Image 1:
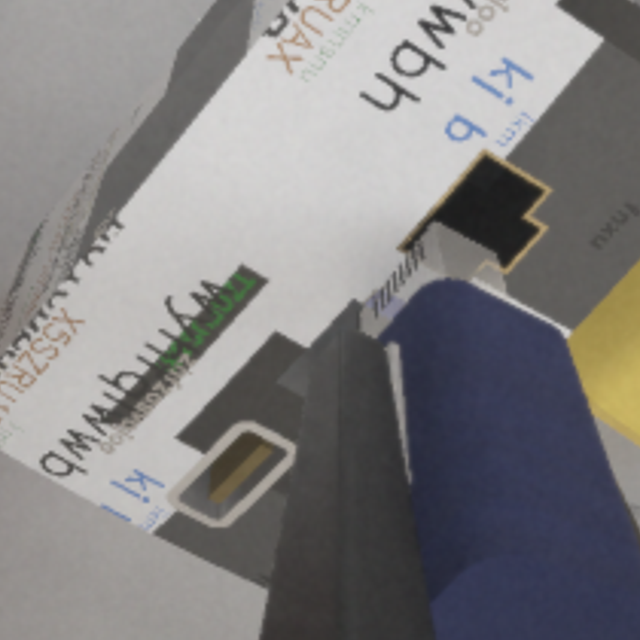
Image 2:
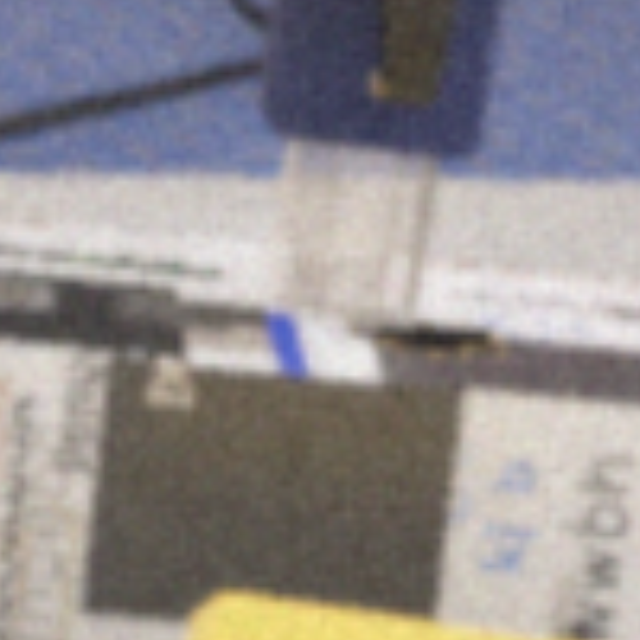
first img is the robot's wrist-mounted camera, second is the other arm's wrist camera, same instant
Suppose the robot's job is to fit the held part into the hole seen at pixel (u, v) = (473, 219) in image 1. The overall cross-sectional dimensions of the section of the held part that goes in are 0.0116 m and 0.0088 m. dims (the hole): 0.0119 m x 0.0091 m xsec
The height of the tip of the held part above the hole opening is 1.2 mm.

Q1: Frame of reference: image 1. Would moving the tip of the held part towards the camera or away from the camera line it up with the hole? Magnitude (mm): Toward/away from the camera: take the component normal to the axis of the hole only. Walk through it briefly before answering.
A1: Image 1: tip at (427, 282), hole at (473, 219)
Image 2: tip at (339, 311), hole at (422, 333)
Let g be the gap along the axis, d the offset away from image 1's camera, and s the offset to the right in image 1
s ≈ -5.0 mm
In image 1 it looks 4.8 mm out along the axis: 0.51 g + 0.86 d + 0.04 s = 4.8
In image 2 it looks 0.8 mm out along the axis: 0.97 g - 0.21 d - 0.15 s = 0.8
Solving: g = 1.2 mm, d = 5.1 mm
=> Towards, 5.1 mm
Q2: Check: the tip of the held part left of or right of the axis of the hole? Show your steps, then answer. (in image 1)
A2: Tip at (427, 282), hole at (473, 219)
Gap along the axis ≈ 1.2 mm
Pushed straight in, it lands at (426, 275)
Its miss has a component of 56.7 px left
Scale that way ≈ 11.31 px/mm
Offset = 56.7 / 11.31 = 5.0 mm
=> Left
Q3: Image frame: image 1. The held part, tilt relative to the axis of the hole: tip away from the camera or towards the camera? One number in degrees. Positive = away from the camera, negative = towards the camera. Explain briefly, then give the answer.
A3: If it were straight, the held part would be seen about 33° from end-on
It's seen about 32° from end-on
Its rear end leans 33 - 32 = 1° towards the camera, so its tip points away from the camera
=> +1
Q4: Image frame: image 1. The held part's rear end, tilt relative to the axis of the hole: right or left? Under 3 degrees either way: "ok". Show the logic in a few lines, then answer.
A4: Tip at (427, 282)
30 mm back along its center line: (466, 495)
If it were straight, that would be at (460, 503)
The difference has a component of 7.0 px right
At about 14.69 px/mm, that's 7.0 / 14.69 = 0.5 mm
Its rear end leans asin(0.5 / 30) = 1° that way, so its tip points left
=> ok
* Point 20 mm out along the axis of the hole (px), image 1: (503, 348)
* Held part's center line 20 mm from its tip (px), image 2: (374, 74)
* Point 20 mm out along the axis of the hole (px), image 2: (452, 96)
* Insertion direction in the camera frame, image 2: [-0.11, 0.99, 0.13]
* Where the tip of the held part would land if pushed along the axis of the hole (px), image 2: (337, 325)
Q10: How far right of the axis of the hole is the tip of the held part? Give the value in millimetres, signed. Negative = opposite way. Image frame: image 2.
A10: -7.0
